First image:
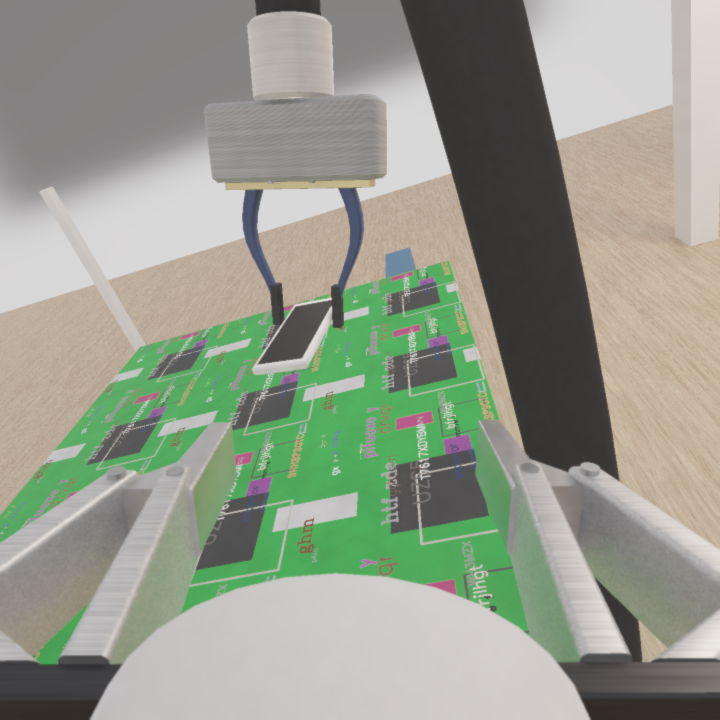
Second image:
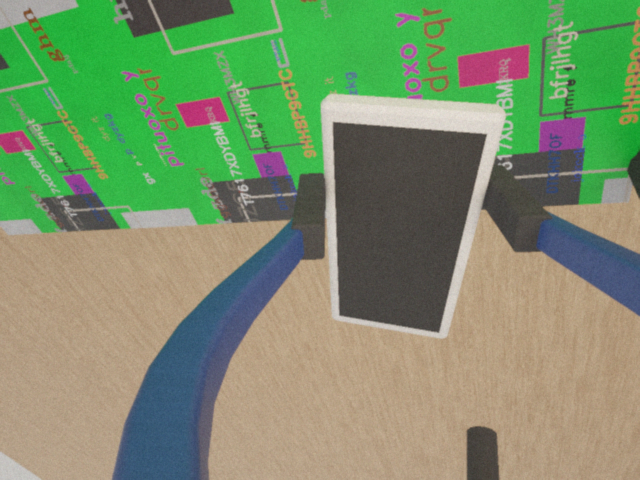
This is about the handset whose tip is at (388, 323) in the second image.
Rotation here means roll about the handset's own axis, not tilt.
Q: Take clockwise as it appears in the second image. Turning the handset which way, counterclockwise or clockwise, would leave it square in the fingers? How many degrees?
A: 13 deg counterclockwise
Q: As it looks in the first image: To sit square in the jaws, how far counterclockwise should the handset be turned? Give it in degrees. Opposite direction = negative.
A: -13
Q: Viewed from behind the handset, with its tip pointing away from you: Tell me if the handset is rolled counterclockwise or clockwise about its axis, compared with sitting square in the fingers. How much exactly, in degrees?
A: 13 deg clockwise
